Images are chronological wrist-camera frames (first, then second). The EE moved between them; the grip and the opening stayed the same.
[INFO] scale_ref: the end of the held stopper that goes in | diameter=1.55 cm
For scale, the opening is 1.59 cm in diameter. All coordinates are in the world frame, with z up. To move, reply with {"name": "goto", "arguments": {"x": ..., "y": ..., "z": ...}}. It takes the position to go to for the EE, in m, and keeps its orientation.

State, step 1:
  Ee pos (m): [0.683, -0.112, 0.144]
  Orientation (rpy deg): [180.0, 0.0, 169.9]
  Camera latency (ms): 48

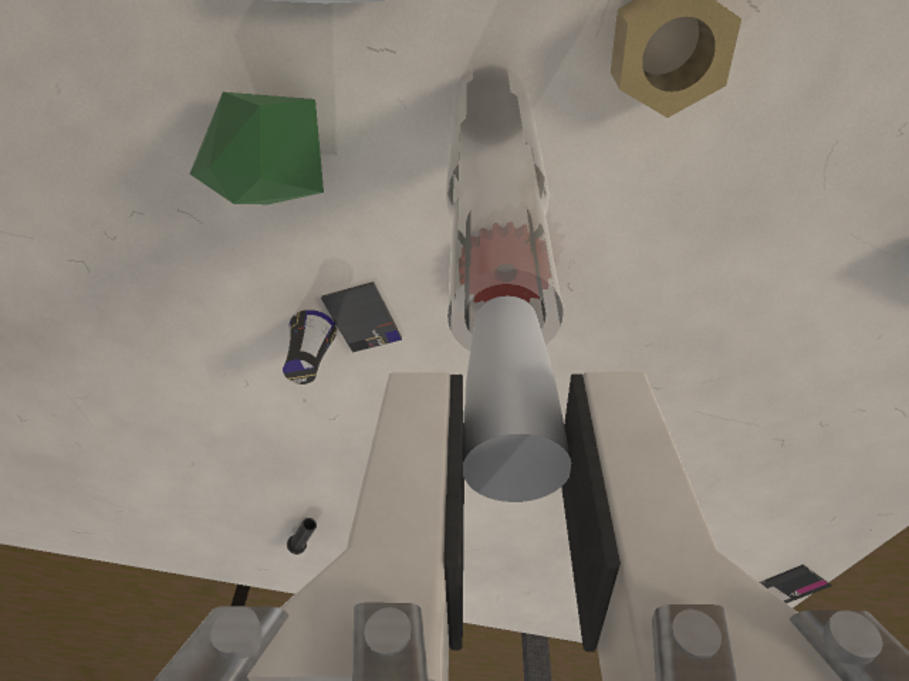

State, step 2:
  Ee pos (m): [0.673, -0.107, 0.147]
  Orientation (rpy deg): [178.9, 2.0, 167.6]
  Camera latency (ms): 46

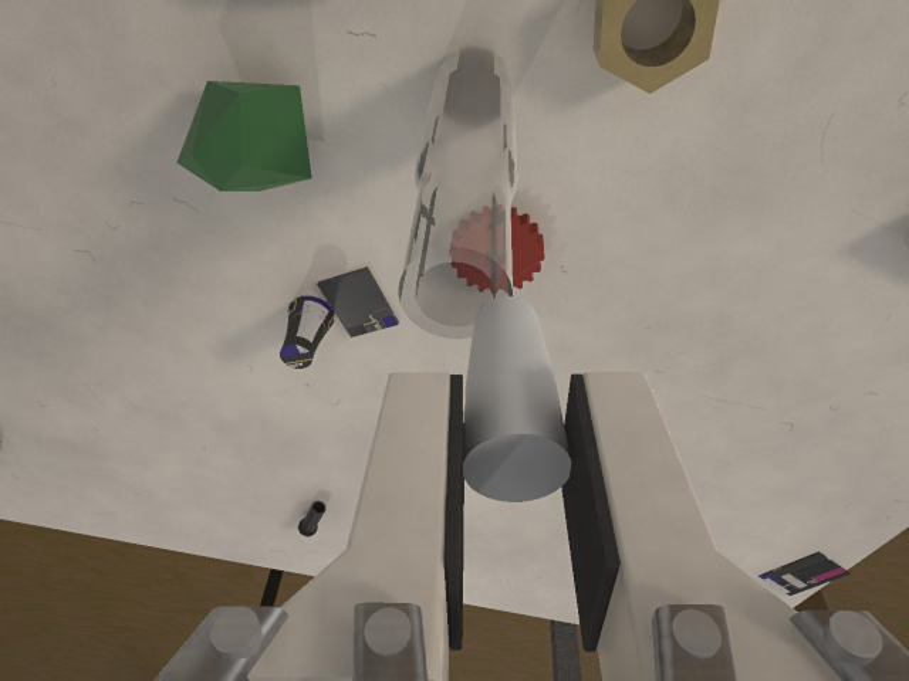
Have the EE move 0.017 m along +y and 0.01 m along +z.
{"name": "goto", "arguments": {"x": 0.673, "y": -0.090, "z": 0.157}}
